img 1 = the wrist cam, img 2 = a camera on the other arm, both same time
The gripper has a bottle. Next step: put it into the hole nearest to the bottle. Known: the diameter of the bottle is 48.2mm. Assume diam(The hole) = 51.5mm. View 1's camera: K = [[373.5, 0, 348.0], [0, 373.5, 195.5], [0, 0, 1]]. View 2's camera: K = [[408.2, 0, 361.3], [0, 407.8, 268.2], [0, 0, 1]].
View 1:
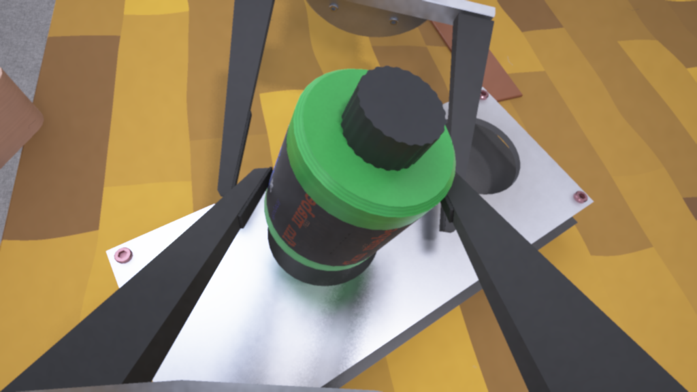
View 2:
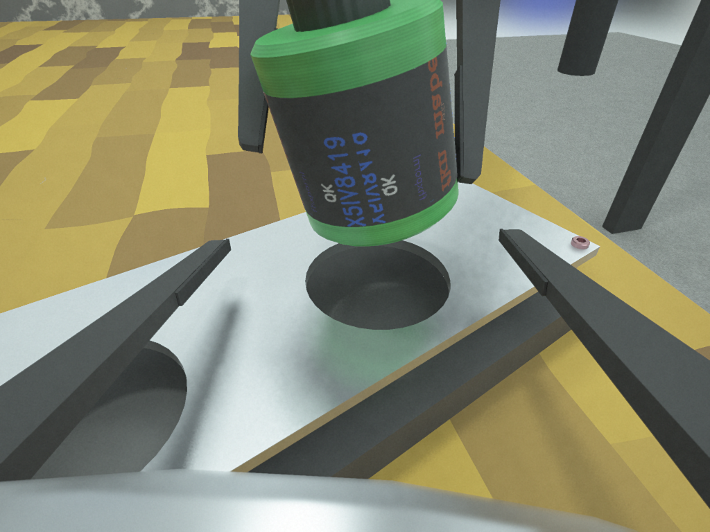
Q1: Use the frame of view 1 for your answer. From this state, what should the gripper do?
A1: Swing the bottle's tail end 13.0° left, pivoting on its leading end. Move the bottle 3.7 mm away from the camera. Then push it straight in.
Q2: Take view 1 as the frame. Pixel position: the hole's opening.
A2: [324, 230]
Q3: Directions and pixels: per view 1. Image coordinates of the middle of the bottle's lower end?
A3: [325, 211]
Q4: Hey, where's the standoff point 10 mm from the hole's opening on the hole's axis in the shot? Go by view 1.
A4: [326, 221]
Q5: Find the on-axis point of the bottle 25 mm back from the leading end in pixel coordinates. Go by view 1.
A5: [347, 181]
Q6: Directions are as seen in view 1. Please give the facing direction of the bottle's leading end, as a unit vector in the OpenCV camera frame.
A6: [-0.34, 0.44, 0.83]
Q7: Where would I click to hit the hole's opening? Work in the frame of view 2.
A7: [377, 276]
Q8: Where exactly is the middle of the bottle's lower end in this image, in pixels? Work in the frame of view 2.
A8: [382, 205]
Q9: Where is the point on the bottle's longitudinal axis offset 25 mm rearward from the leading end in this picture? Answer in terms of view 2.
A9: [366, 130]
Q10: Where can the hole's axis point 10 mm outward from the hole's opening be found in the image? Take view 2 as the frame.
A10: [378, 254]
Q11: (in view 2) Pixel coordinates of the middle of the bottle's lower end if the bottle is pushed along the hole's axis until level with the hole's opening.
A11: [379, 270]
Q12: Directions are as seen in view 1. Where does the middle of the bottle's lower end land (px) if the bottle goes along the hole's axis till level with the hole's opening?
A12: [321, 237]
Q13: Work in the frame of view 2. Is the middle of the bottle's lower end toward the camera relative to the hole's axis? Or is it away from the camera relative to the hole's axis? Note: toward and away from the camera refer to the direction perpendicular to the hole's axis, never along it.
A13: away
